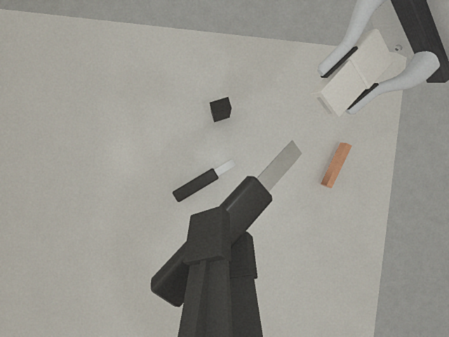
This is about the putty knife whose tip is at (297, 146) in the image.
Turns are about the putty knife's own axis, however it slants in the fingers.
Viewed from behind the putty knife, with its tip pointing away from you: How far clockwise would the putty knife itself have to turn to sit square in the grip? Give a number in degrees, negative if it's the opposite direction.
+22
